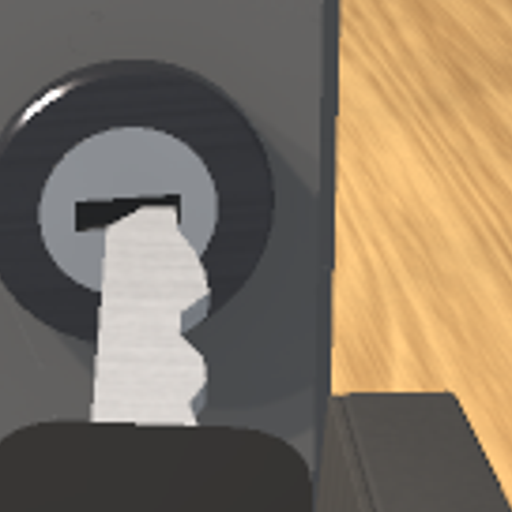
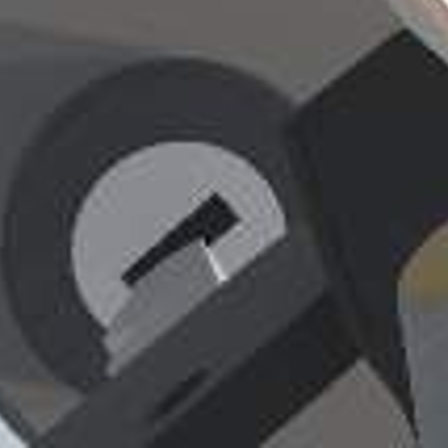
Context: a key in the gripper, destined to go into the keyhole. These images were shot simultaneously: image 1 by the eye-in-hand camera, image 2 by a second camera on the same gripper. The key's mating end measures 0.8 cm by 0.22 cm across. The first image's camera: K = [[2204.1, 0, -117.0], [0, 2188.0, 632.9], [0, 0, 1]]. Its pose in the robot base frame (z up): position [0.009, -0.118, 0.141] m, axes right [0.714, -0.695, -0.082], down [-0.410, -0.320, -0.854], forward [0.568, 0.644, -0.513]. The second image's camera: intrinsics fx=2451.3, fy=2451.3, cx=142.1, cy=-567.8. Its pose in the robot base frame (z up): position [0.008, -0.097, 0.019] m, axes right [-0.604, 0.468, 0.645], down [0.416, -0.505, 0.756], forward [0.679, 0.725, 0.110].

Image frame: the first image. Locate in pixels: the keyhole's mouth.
x=128, y=212
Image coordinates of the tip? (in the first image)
x=159, y=218
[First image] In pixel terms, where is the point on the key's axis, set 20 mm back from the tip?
x=151, y=377
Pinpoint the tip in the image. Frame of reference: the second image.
x=158, y=287
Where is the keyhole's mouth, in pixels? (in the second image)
x=179, y=247
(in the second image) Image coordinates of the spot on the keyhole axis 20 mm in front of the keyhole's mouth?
x=220, y=385
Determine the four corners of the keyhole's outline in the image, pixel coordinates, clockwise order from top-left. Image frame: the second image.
x=118, y=276, x=216, y=190, x=241, y=219, x=143, y=304
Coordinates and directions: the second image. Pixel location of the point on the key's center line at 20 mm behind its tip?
x=172, y=338
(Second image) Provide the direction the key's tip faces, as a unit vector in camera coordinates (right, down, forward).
[-0.03, 0.20, 0.98]
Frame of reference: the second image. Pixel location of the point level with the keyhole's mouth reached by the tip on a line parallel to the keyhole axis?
x=154, y=272
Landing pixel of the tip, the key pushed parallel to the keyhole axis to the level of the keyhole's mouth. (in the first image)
x=156, y=208
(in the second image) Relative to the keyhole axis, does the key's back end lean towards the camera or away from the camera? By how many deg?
15° towards
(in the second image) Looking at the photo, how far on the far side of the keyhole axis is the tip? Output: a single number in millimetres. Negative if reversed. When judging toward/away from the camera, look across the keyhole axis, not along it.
1.1
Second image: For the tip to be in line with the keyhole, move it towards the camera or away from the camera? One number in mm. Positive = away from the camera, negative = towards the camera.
-1.1
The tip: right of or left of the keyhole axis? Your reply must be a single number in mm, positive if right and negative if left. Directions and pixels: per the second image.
-2.0
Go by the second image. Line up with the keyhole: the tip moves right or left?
right
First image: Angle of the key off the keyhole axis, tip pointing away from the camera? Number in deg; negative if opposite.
-12
